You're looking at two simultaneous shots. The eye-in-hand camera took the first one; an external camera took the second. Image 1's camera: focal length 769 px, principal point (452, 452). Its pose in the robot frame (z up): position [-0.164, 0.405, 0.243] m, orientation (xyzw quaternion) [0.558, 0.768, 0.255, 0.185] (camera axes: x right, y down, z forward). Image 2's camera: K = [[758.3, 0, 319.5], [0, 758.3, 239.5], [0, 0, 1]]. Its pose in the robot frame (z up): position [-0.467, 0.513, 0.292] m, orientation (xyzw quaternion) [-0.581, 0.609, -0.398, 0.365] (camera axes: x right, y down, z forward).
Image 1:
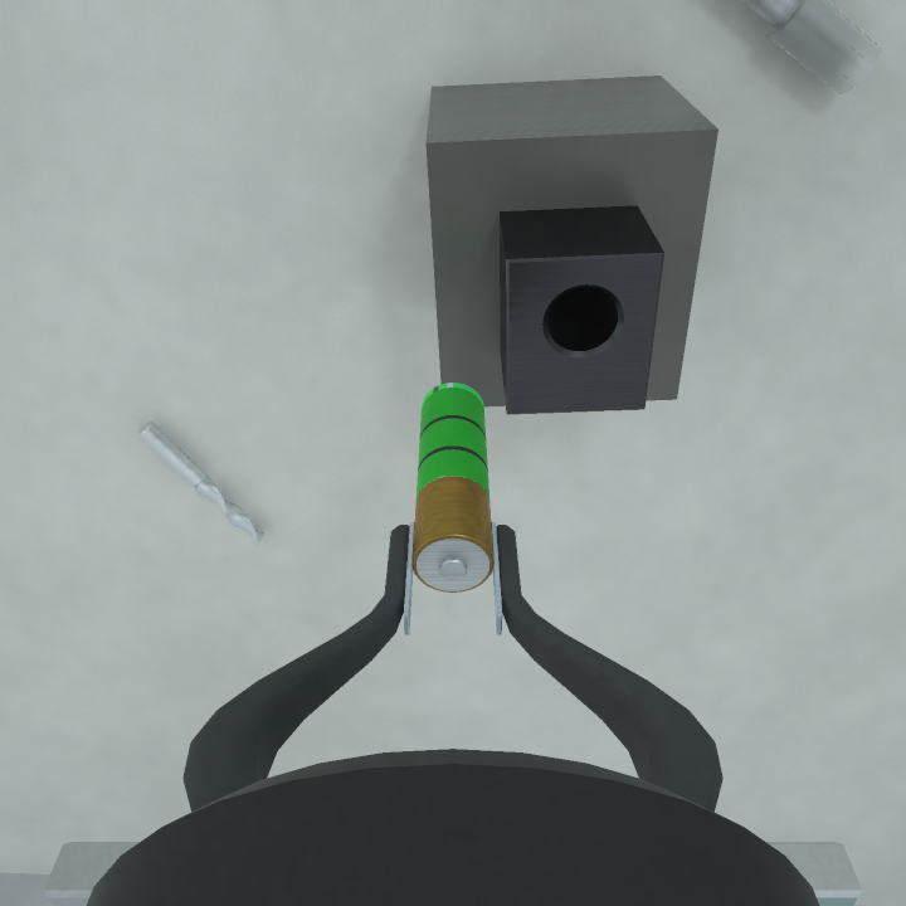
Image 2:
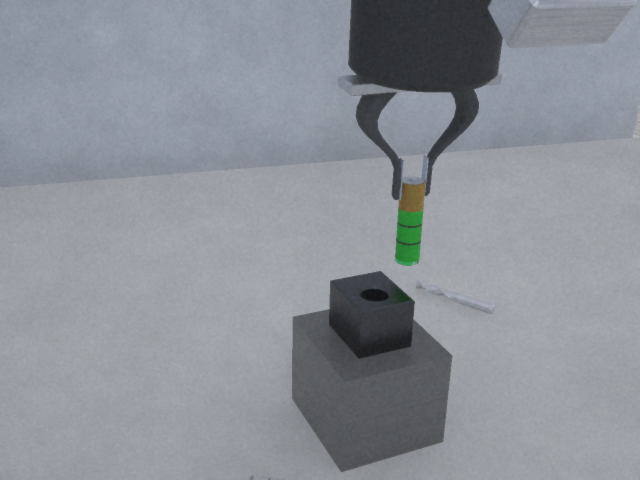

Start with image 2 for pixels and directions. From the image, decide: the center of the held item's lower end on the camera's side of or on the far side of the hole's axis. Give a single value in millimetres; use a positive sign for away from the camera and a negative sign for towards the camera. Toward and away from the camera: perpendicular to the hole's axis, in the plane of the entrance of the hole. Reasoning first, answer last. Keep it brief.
Image 2: tip at (407, 260), hole at (374, 293)
Image 1: tip at (452, 408), hole at (583, 322)
Let g be the gap along the axis, d the offset away from image 2's camera, and s the offset to the right in image 2
s ≈ 17.1 mm
In image 2 it looks 20.2 mm out along the axis: 0.88 g + 0.48 d - 0.01 s = 20.2
In image 1 it looks -33.3 mm across the axis (right is positive): -0.75 d - 0.67 s = -33.3
Solving: g = 7.3 mm, d = 29.1 mm
Answer: 29.1

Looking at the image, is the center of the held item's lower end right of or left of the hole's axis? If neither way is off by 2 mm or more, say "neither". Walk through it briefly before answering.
Tip at (407, 260), hole at (374, 293)
Gap along the axis ≈ 7.3 mm
Pushed straight in, it lands at (406, 272)
Its miss has a component of 30.0 px right
Scale that way ≈ 1.76 px/mm
Offset = 30.0 / 1.76 = 17.0 mm
Answer: Right

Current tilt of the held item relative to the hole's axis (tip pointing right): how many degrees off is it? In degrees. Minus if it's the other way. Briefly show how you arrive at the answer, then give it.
Tip at (407, 260)
50 mm back along its center line: (412, 180)
If it were straight, that would be at (412, 180)
The difference has a component of 0.0 px right
At about 1.81 px/mm, that's 0.0 / 1.81 = 0.0 mm
Its rear end leans asin(0.0 / 50) = 0° that way
Answer: 0

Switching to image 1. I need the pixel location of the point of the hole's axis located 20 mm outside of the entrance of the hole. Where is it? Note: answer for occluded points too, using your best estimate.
(596, 368)

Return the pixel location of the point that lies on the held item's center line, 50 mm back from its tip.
(453, 565)

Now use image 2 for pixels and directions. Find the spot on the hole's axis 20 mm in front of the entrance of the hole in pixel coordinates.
(376, 261)

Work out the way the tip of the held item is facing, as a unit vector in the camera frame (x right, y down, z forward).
[-0.02, 0.91, 0.42]

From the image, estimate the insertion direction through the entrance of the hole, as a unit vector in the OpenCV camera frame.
[-0.02, 0.91, 0.42]

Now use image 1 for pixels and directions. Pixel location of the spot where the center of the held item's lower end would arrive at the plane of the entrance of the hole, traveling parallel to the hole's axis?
(452, 391)
